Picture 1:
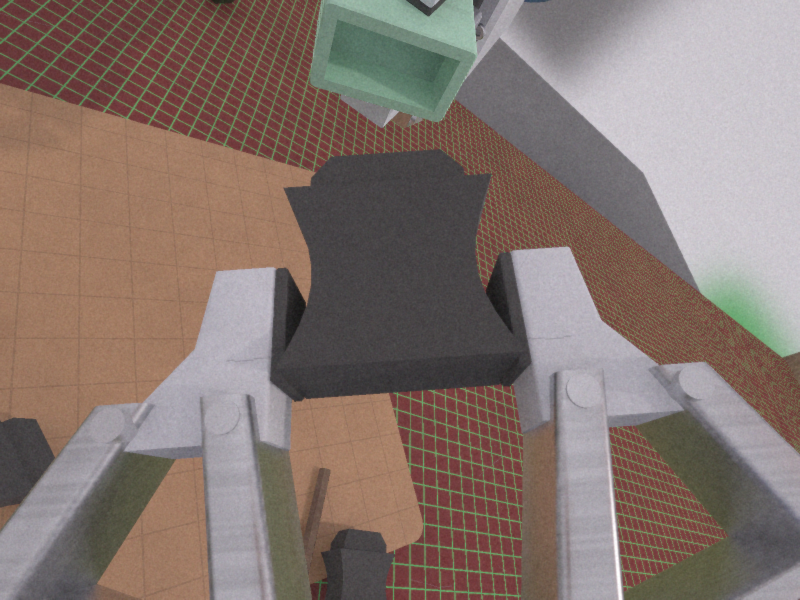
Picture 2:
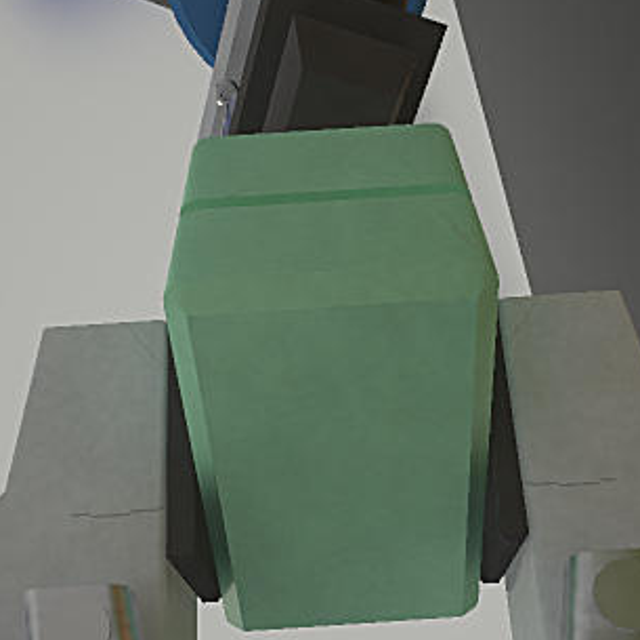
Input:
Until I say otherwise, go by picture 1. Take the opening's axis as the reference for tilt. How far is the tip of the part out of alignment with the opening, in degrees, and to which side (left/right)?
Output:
5 degrees, left

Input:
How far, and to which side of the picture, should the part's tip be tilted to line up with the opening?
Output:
5° to the right

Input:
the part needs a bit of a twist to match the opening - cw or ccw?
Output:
cw

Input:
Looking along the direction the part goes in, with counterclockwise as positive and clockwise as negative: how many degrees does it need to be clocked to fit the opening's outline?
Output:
-21°

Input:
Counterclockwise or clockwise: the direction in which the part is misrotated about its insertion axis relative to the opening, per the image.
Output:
counterclockwise
